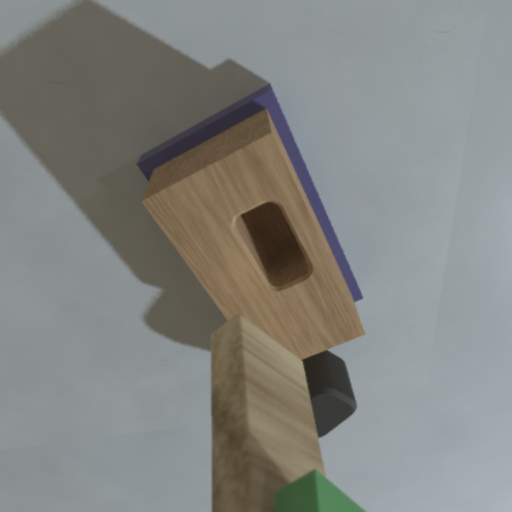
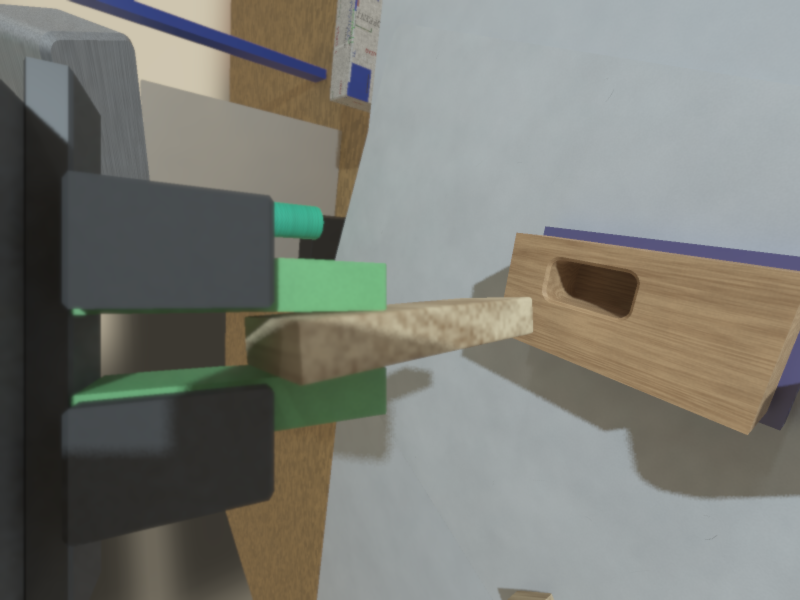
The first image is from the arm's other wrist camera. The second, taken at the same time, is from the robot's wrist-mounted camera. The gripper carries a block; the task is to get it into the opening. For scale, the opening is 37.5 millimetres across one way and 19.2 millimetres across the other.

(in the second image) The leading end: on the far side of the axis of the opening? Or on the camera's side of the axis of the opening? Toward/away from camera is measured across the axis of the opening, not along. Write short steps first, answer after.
The second image: leading end at (492,314), opening at (585,287)
The first image: leading end at (258,349), opening at (273,248)
Let g be the gap along the axis, d the offset away from the second image's camera, and s the offset downward in the second image
s ≈ 7.4 mm
In the second image it looks 29.4 mm out along the axis: 0.44 g + 0.9 d - 0.04 s = 29.4
In the first image it looks 29.3 mm out along the axis: 0.5 g - 0.68 d + 0.54 s = 29.3
Solving: g = 57.4 mm, d = 5.0 mm
Answer: Far side
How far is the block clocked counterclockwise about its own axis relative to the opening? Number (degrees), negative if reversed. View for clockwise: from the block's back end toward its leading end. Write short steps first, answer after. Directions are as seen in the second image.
Across its leading end, its midline runs from (492,297) to (493,331)
Matched to the opening, that would run from (496,298) to (489,330)
So it's rolled about 15° counterclockwise
Answer: 15
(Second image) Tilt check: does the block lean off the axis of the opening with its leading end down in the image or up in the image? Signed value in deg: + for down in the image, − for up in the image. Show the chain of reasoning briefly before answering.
Leading end at (492,314)
50 mm back along its center line: (379,330)
If it were straight, that would be at (372,327)
The difference has a component of 2.8 px down in the image
At about 3.79 px/mm, that's 2.8 / 3.79 = 0.7 mm
Its back end leans asin(0.7 / 50) = 1° that way, so its leading end points up in the image
Answer: -1
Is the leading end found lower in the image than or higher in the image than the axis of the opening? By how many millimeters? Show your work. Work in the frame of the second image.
Leading end at (492,314), opening at (585,287)
Gap along the axis ≈ 57.8 mm
Pushed straight in, it lands at (576,305)
Its miss has a component of 16.7 px down in the image
Scale that way ≈ 2.27 px/mm
Offset = 16.7 / 2.27 = 7.4 mm
Answer: 7.4 mm lower
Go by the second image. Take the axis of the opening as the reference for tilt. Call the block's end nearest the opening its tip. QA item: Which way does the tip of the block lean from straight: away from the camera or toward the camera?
The tip leans 4° away from the camera.
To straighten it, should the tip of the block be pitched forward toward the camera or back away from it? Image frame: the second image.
The tip should be pitched forward toward the camera.
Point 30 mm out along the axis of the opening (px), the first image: (279,291)
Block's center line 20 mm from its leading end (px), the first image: (264,400)
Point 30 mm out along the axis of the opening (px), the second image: (547,289)
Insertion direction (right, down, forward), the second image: [0.80, -0.05, 0.60]
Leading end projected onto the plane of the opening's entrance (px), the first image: (252,253)
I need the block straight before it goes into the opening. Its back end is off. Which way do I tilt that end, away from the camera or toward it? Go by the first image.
Toward the camera.
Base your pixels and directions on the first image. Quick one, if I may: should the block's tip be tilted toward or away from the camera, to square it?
Away
